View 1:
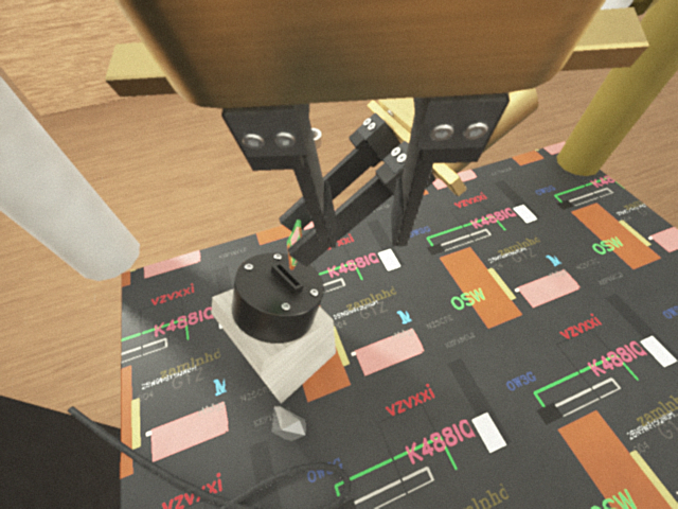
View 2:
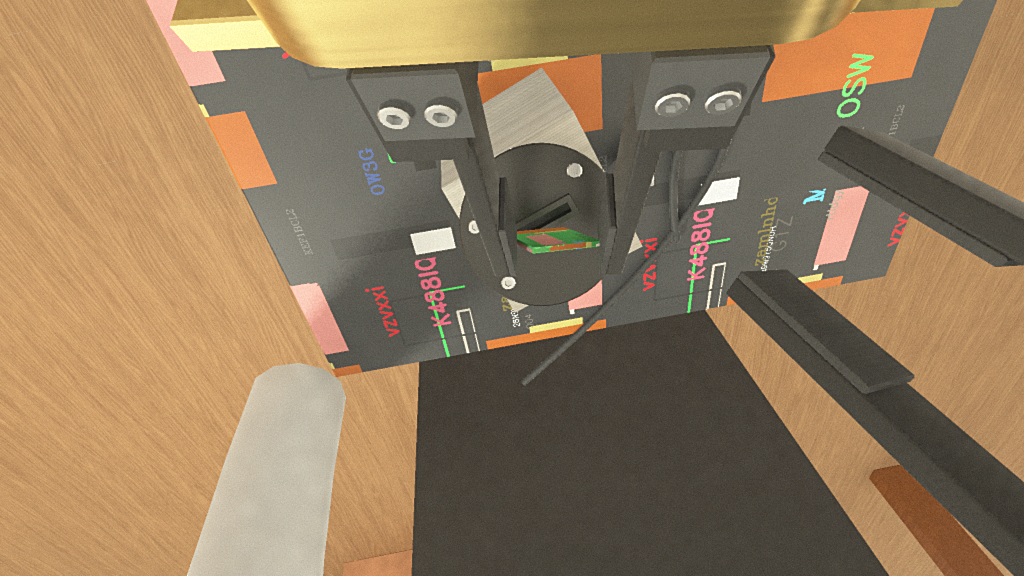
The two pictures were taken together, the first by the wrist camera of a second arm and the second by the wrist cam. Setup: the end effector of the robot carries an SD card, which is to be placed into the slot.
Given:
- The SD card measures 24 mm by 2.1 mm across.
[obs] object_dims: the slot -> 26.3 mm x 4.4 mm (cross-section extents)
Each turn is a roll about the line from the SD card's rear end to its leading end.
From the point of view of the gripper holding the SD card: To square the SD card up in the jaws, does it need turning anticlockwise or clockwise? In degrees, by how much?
0°
